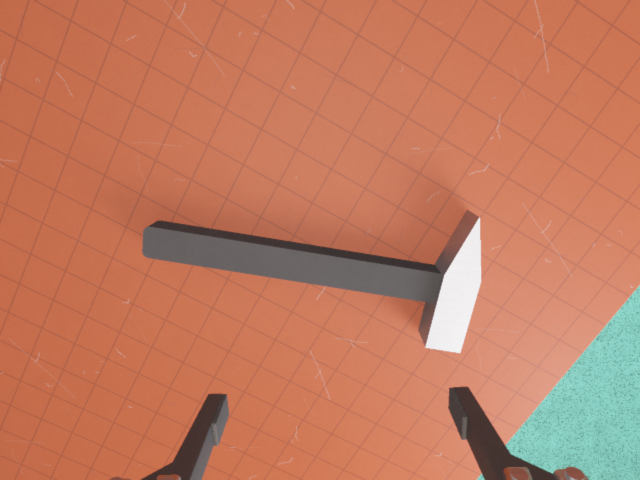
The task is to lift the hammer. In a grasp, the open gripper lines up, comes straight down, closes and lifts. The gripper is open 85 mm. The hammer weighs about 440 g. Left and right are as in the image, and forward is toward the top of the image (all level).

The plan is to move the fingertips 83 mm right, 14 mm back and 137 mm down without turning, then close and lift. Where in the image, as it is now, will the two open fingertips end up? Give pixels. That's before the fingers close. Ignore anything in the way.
(388, 296) and (508, 291)

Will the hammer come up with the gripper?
No.

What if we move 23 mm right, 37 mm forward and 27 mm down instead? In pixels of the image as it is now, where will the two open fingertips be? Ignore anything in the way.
(291, 289) and (492, 282)
